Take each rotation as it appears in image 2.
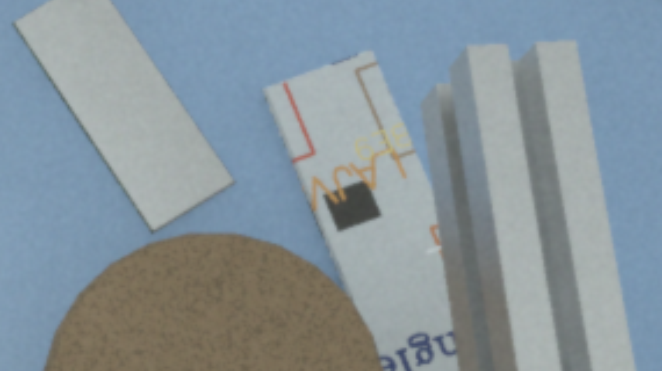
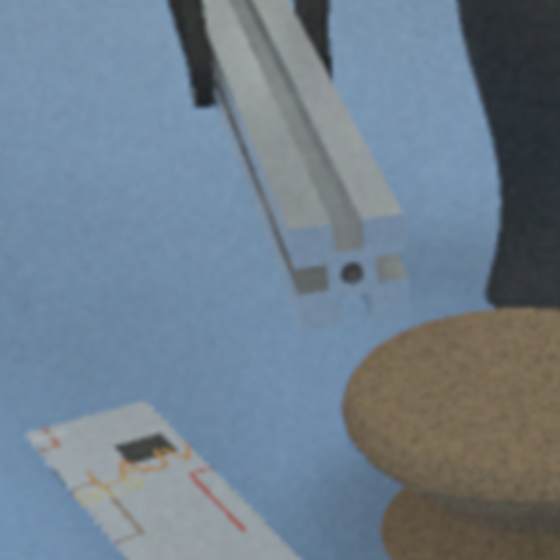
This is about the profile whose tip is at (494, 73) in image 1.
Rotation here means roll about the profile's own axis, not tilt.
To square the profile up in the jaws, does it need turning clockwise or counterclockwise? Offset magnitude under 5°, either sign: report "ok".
ok
